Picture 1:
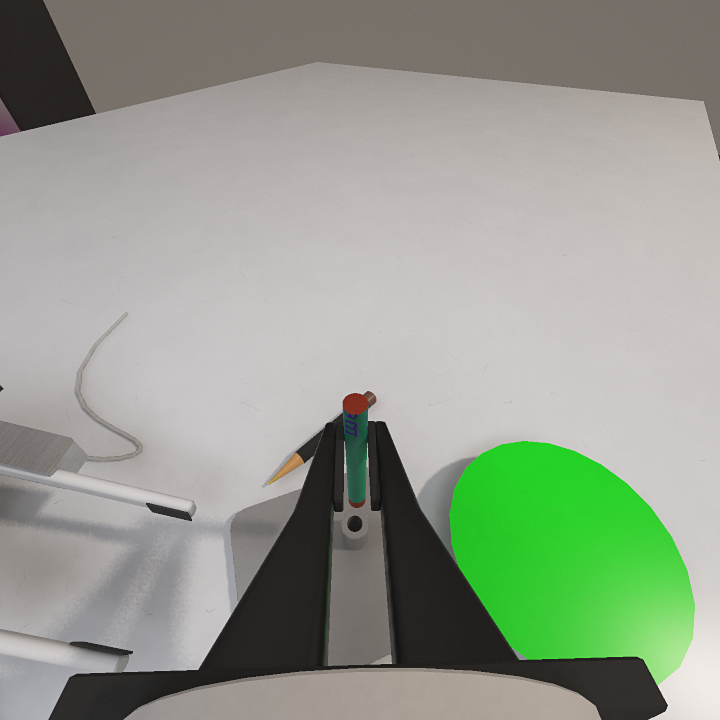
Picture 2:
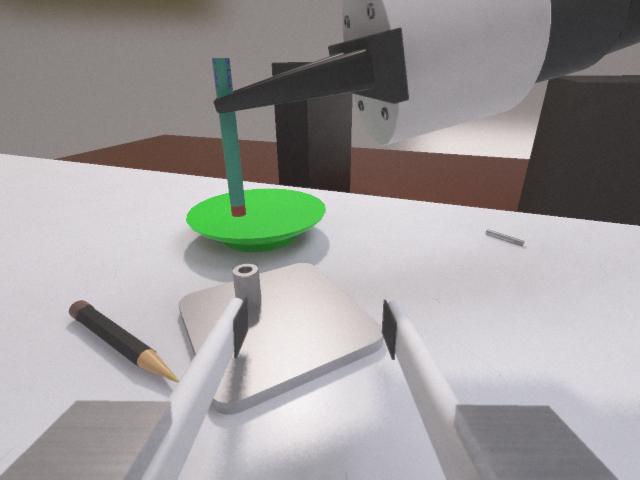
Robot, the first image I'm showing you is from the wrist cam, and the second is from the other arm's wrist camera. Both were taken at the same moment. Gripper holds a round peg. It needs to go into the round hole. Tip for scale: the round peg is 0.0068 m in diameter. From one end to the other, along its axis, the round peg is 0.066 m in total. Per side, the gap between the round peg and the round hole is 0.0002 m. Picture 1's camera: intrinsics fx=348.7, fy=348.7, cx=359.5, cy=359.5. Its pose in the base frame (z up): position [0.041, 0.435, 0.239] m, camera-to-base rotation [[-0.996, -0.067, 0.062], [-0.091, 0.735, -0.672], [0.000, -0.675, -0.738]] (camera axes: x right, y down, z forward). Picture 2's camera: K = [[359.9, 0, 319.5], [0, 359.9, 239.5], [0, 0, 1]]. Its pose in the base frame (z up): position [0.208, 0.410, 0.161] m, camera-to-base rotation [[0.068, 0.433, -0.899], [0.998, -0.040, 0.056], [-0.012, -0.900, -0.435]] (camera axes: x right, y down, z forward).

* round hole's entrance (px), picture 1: (354, 523)
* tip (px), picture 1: (357, 499)
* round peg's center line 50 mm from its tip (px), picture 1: (355, 434)
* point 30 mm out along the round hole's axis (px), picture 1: (353, 498)
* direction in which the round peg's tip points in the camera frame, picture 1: [0.00, 0.68, 0.74]
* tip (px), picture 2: (239, 214)
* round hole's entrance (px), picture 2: (245, 269)
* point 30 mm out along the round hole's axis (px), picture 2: (238, 214)
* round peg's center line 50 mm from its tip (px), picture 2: (225, 101)
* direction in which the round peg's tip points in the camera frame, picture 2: [0.01, 0.90, 0.43]
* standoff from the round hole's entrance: 30 mm
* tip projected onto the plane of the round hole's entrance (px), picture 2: (245, 268)
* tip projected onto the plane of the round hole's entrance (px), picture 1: (357, 523)
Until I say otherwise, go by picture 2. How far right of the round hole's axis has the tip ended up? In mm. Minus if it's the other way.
0
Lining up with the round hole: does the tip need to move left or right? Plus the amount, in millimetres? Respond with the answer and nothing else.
0 mm
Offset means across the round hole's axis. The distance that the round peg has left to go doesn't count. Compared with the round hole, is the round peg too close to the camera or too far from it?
Too far
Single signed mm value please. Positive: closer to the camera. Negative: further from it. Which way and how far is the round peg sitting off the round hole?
-1
